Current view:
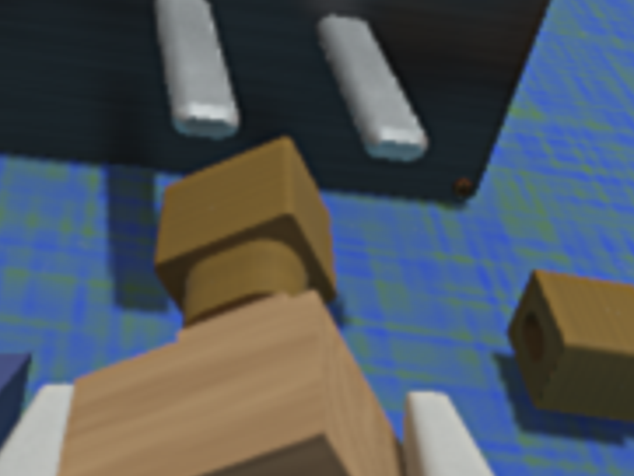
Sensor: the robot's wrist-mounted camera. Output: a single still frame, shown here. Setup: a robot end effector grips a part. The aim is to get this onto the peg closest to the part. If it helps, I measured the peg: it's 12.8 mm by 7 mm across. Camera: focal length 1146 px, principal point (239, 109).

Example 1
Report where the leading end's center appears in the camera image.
(247, 202)

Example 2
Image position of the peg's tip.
(207, 125)

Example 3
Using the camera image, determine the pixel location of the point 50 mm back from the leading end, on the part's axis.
(243, 400)

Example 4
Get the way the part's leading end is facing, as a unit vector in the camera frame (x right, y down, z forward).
[0.02, -0.48, 0.88]

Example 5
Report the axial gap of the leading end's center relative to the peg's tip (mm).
24 mm

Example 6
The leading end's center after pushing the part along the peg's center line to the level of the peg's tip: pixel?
(230, 132)

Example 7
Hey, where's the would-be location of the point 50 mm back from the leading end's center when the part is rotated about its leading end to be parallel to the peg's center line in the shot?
(298, 407)

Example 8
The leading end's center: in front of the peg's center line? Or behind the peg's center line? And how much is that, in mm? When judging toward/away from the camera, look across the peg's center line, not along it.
behind, 3 mm

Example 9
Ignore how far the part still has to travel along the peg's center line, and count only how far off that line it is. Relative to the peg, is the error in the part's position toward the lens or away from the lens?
Away from the lens

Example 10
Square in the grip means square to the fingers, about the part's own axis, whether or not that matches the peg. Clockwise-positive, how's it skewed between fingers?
-27°

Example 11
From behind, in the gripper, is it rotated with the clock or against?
against

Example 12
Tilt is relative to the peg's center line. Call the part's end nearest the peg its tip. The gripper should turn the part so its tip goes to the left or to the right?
So the tip goes to the left.

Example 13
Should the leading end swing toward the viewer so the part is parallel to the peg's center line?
yes

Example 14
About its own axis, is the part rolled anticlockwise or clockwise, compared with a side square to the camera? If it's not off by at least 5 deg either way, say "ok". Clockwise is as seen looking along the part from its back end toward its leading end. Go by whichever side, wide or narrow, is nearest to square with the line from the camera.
anticlockwise

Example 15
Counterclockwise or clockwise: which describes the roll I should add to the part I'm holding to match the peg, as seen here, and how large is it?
Clockwise, 39°.

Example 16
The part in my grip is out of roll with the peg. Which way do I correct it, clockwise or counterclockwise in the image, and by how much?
Clockwise, by 39°.

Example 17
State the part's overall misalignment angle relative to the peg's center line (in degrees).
9 deg
